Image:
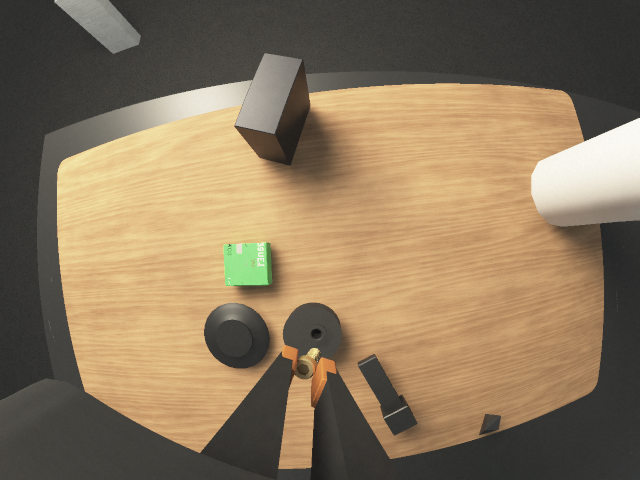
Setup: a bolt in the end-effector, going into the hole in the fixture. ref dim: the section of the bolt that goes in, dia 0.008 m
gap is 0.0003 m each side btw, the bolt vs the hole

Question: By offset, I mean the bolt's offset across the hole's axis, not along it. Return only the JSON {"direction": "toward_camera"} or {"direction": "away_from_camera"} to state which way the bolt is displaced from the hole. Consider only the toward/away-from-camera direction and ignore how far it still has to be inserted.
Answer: {"direction": "toward_camera"}
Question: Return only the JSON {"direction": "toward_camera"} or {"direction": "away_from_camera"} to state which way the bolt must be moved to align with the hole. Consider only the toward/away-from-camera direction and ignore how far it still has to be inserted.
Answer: {"direction": "away_from_camera"}
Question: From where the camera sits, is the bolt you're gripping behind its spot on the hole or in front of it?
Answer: In front
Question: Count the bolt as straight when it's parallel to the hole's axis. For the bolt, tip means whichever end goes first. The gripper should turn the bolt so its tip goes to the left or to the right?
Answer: So the tip goes to the left.
